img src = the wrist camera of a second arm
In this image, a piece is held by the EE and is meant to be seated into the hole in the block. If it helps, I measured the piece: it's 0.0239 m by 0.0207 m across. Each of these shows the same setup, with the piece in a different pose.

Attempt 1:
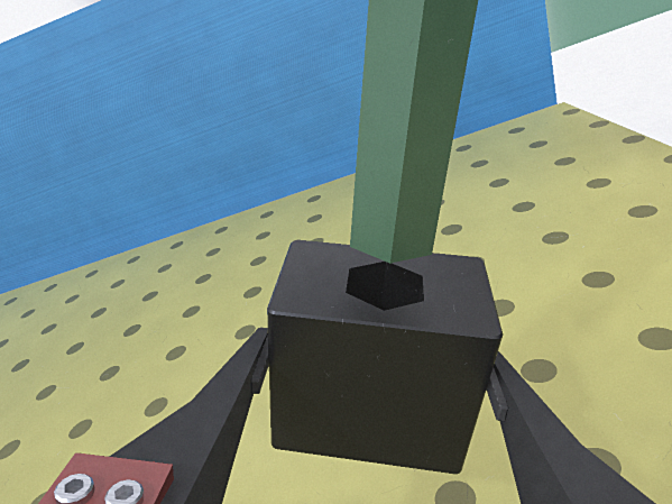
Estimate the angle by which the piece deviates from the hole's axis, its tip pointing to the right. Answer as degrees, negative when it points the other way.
0
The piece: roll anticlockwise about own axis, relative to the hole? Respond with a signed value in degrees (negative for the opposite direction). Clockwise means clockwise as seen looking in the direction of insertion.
0
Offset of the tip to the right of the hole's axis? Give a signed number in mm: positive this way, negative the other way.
0.0
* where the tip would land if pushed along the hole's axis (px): [385, 284]

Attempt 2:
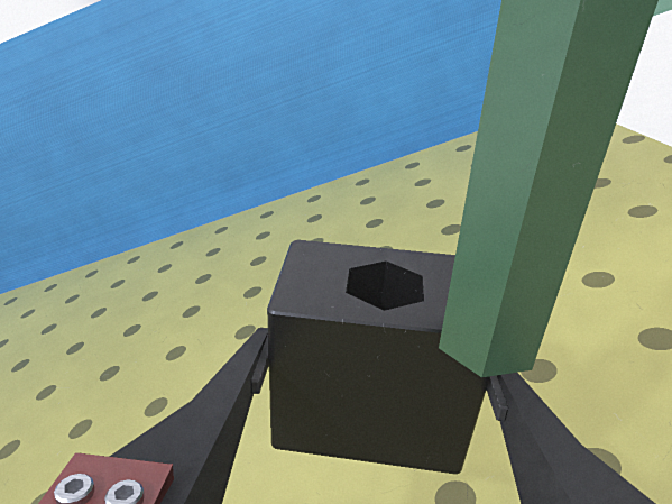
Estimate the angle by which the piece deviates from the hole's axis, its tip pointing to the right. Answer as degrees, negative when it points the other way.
+2
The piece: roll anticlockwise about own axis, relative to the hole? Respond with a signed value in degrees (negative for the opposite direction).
-12
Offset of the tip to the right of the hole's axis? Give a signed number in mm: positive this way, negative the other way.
+27.5
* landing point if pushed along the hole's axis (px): [485, 344]

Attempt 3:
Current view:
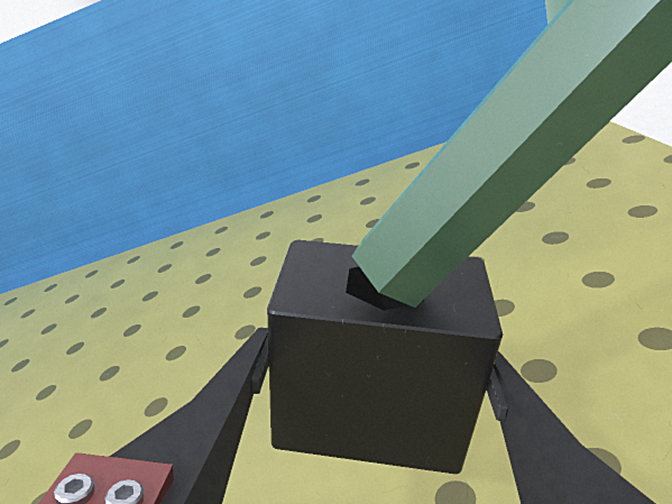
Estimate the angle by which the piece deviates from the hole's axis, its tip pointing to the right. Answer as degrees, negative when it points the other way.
-32
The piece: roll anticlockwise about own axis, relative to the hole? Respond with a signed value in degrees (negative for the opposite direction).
-12
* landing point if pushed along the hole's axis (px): [385, 293]

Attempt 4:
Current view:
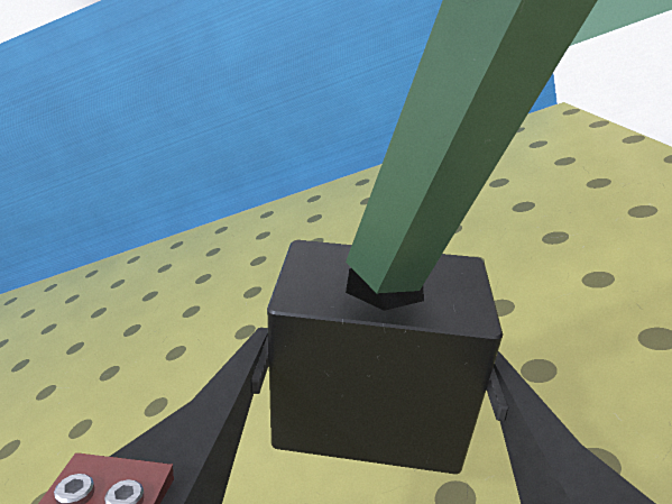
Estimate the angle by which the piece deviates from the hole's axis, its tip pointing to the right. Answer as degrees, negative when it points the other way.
-12
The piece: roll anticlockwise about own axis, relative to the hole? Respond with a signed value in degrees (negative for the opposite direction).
-9
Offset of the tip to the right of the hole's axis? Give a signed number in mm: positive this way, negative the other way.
-0.1
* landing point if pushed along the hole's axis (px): [384, 284]

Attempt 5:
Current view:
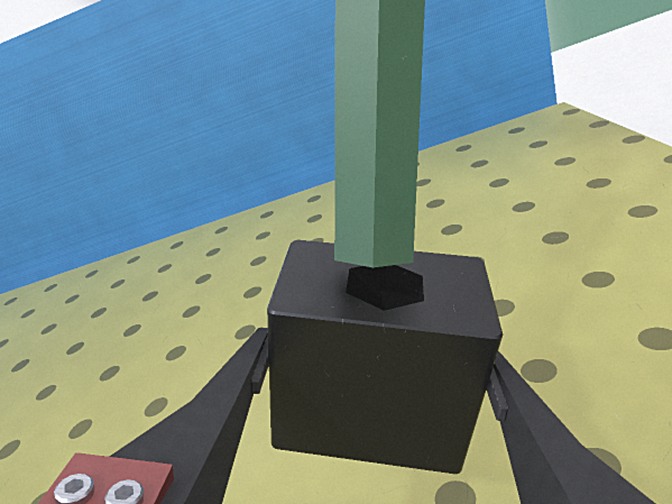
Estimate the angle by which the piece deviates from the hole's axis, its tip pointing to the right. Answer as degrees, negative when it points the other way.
+5
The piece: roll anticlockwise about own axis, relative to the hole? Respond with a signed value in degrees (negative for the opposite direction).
0
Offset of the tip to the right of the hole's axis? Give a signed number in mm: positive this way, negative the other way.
-3.9
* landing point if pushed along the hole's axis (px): [371, 277]

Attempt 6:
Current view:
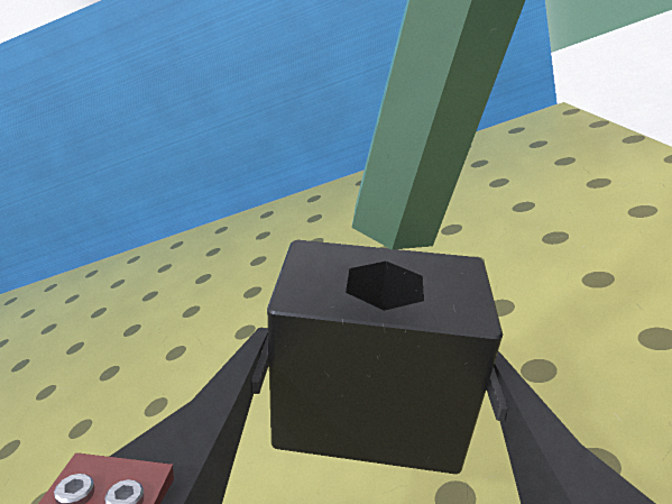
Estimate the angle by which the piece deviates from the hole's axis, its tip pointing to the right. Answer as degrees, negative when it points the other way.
-9
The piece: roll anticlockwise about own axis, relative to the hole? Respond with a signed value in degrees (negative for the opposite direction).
0
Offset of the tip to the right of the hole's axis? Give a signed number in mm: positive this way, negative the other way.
0.0
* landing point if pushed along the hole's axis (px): [385, 284]

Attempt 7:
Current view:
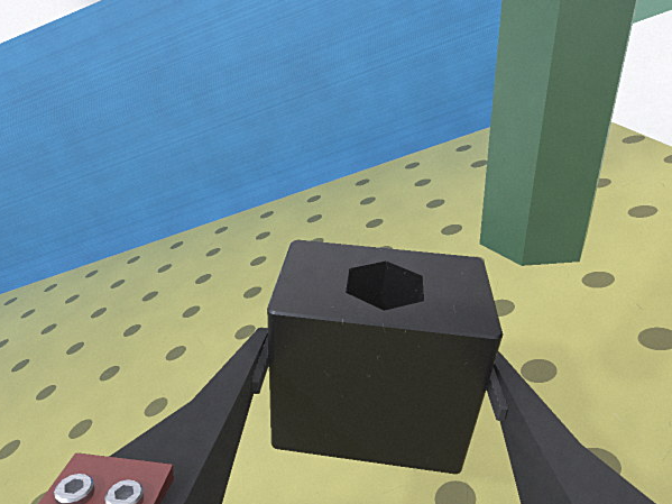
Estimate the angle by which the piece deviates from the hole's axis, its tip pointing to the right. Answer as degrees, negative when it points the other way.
+7
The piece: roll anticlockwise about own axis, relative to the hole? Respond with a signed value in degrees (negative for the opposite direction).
-22
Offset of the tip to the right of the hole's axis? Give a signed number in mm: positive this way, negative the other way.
+32.7
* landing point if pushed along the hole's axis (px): [507, 322]

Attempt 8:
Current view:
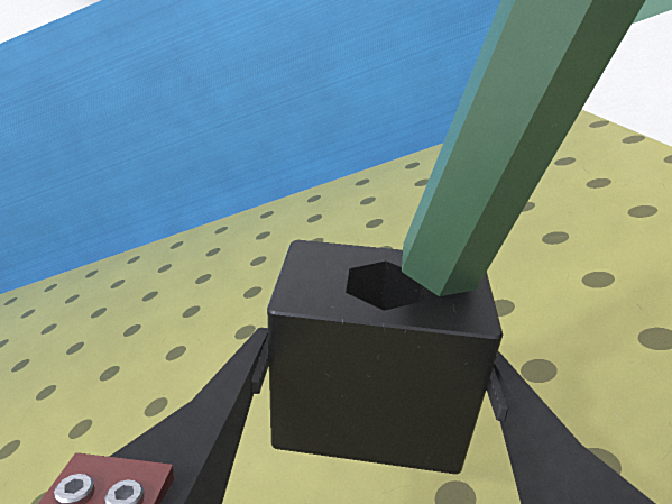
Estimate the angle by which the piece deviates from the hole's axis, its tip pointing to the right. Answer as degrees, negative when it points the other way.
-11
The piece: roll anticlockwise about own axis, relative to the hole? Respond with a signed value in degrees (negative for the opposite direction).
-1
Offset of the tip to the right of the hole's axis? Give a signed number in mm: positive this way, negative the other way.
+13.6
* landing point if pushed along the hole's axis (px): [435, 279]
